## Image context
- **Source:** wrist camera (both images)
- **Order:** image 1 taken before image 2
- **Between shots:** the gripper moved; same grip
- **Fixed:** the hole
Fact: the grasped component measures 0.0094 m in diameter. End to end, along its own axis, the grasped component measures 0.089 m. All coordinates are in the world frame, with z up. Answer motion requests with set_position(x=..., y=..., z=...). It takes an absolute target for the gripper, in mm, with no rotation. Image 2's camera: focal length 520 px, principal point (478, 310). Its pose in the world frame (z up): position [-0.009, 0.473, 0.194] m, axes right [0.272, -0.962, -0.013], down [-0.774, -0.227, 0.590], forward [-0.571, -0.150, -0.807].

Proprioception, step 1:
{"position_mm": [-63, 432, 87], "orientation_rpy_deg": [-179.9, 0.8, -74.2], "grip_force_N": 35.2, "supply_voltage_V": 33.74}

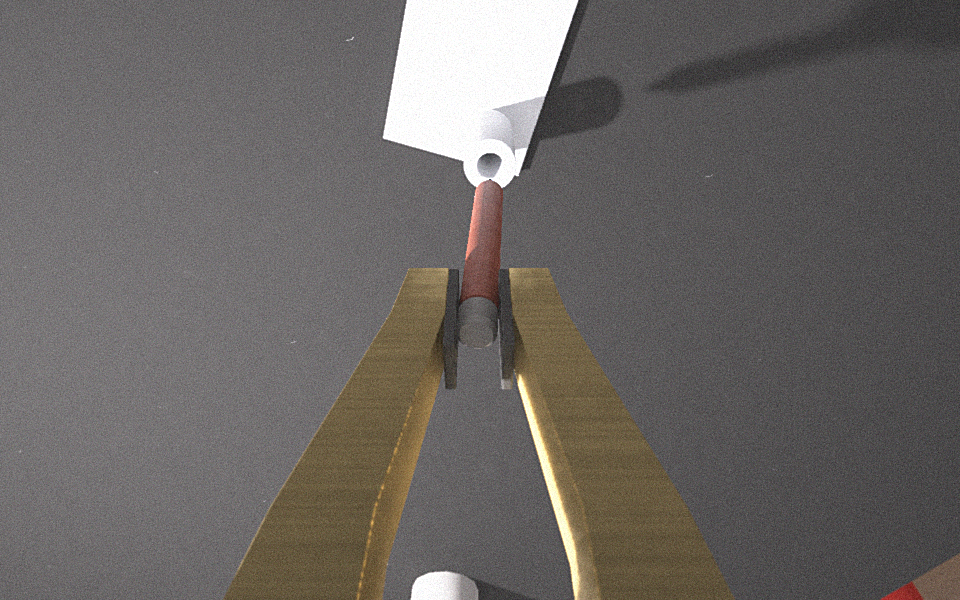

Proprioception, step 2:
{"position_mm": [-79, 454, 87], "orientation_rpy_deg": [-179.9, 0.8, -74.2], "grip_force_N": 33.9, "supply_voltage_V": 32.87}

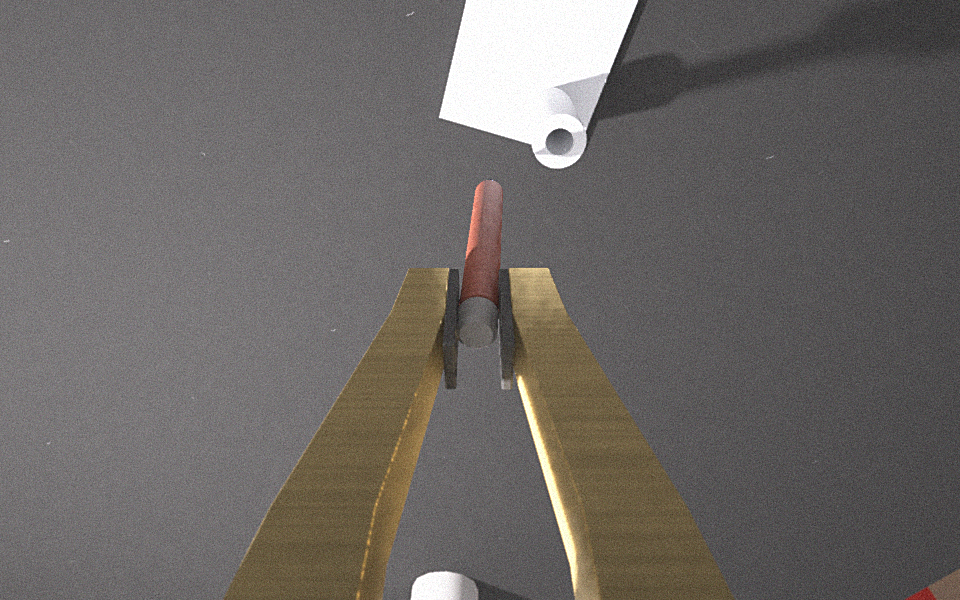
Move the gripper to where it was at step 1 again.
set_position(x=-63, y=432, z=87)
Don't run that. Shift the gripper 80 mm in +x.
set_position(x=1, y=454, z=87)
